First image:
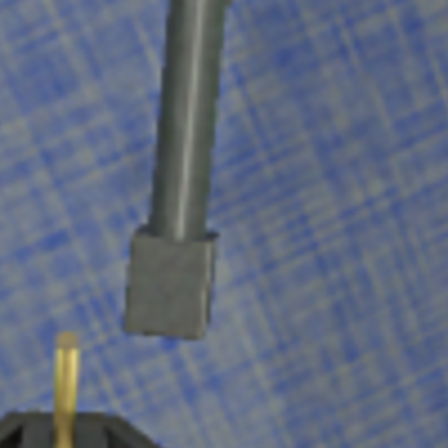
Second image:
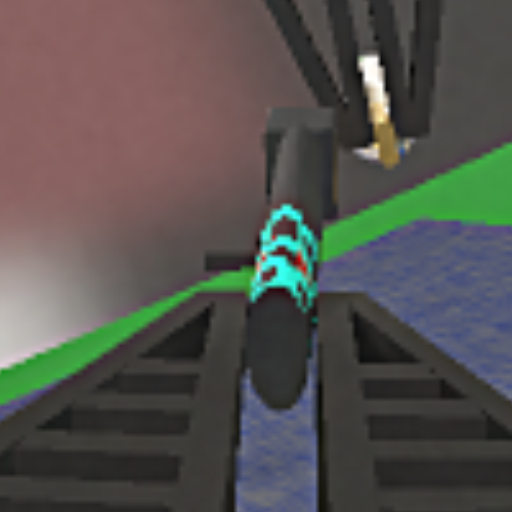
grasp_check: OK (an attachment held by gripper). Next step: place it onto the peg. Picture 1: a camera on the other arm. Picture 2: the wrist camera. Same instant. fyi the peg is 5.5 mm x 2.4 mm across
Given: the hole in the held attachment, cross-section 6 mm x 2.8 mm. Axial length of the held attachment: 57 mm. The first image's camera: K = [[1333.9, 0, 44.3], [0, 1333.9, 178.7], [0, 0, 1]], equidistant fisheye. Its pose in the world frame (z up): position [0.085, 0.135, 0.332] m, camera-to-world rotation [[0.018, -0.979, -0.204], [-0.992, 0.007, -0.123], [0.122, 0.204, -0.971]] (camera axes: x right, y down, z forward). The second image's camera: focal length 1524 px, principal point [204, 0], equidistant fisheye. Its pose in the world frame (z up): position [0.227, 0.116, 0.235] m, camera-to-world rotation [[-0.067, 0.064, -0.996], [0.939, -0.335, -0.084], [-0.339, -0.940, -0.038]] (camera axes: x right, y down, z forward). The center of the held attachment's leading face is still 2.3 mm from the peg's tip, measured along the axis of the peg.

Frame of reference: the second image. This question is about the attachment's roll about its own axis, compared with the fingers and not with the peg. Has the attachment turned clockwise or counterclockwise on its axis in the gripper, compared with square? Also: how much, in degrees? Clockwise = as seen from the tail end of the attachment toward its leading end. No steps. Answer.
counterclockwise, 3 degrees

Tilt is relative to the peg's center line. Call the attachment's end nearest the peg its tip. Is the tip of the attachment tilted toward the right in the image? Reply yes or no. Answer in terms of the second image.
yes

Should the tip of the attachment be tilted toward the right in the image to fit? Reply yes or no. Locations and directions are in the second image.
no

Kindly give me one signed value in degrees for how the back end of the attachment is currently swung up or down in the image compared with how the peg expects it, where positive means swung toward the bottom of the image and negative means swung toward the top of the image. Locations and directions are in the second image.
+10°

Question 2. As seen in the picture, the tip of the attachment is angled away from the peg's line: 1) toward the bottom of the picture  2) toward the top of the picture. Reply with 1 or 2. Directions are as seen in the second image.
2
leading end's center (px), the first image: [167, 328]
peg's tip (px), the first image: [67, 341]
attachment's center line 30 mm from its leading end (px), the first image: [195, 32]
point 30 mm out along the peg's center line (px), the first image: [75, 51]
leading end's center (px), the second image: [304, 150]
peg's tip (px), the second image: [387, 144]
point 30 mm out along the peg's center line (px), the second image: [399, 181]
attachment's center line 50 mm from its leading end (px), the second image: [281, 316]
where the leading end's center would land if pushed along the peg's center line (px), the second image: [304, 148]
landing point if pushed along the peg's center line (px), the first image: [166, 349]

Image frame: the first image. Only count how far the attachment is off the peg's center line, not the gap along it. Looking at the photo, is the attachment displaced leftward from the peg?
No
